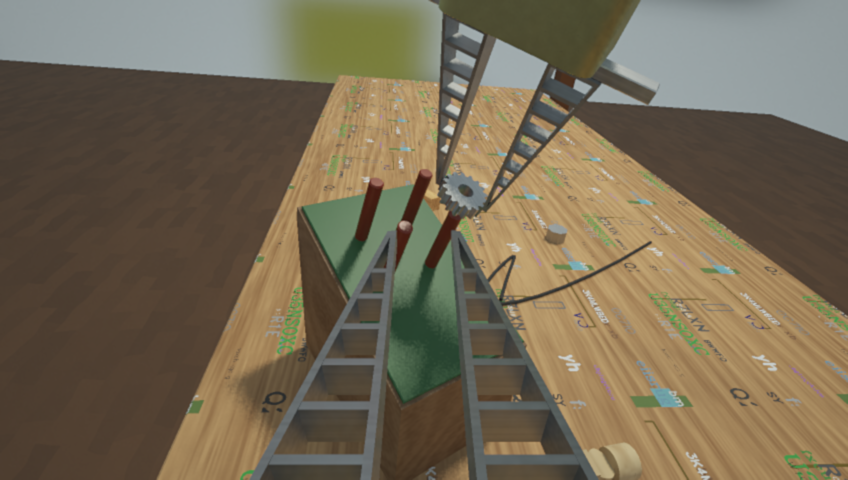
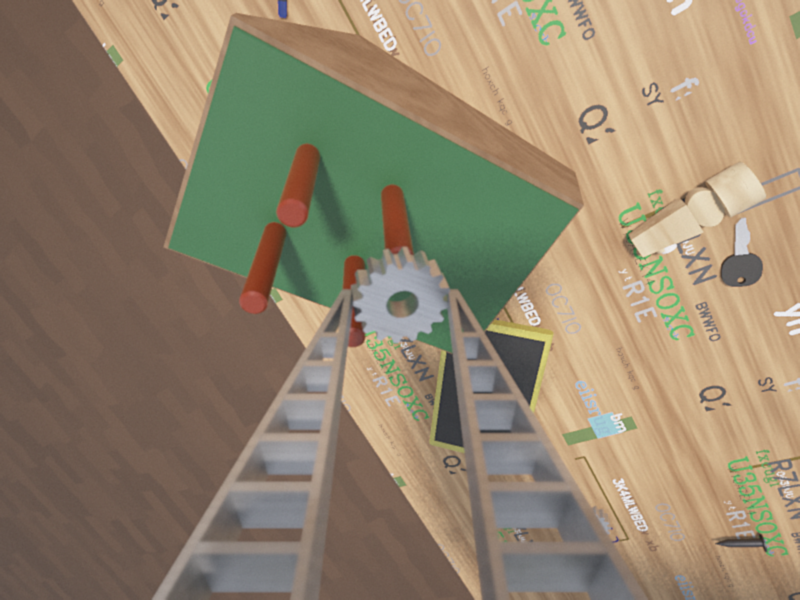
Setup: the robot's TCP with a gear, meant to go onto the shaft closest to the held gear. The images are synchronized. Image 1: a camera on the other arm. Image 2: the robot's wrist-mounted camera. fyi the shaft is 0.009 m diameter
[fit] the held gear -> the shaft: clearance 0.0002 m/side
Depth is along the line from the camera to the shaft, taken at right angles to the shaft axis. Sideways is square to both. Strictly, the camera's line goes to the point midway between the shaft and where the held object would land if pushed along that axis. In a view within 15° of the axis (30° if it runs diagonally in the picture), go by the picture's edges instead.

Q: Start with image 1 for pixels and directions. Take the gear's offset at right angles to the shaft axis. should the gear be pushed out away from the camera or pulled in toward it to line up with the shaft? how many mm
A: pushed out away from the camera, 2.2 mm
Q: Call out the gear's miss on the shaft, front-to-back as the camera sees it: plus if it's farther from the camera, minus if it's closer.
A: -2.2 mm
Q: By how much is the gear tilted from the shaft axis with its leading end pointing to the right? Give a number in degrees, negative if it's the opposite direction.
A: -6
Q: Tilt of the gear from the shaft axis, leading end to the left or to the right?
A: Left
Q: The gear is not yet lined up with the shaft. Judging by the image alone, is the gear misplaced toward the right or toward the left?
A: Toward the left
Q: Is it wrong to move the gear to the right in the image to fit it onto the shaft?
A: No
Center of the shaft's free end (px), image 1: (456, 213)
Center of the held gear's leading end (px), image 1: (459, 200)
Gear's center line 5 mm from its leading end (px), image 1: (463, 194)
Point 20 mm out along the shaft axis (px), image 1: (468, 189)
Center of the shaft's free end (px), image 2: (400, 260)
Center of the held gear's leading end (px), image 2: (397, 288)
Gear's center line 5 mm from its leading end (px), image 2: (400, 298)
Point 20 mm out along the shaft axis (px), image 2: (404, 297)
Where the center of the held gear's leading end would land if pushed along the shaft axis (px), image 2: (395, 267)
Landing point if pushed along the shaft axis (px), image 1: (452, 214)
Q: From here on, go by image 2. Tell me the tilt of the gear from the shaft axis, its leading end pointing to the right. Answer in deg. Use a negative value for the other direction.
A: -6
